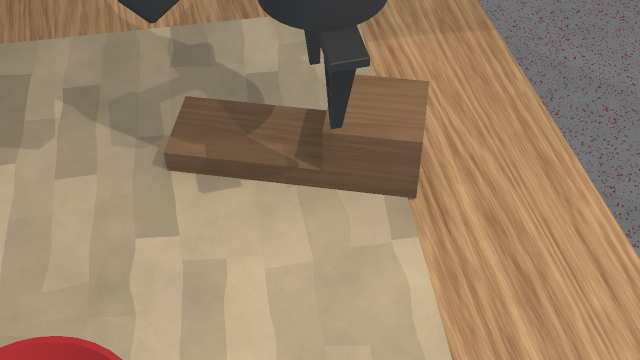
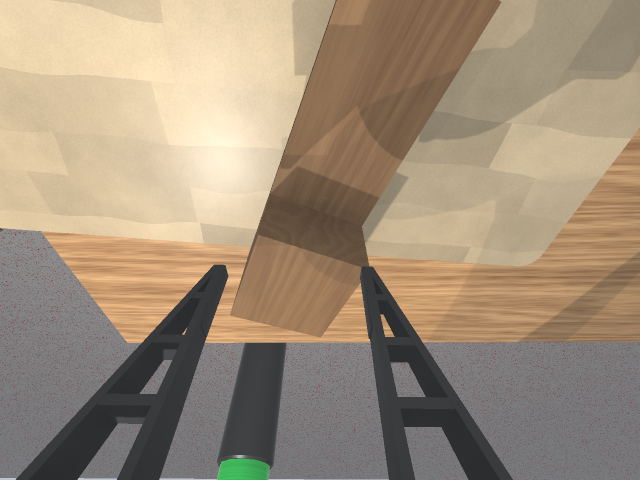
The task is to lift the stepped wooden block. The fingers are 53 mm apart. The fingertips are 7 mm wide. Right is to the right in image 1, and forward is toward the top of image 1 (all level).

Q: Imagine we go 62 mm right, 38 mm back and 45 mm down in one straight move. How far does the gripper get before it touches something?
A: About 32 mm
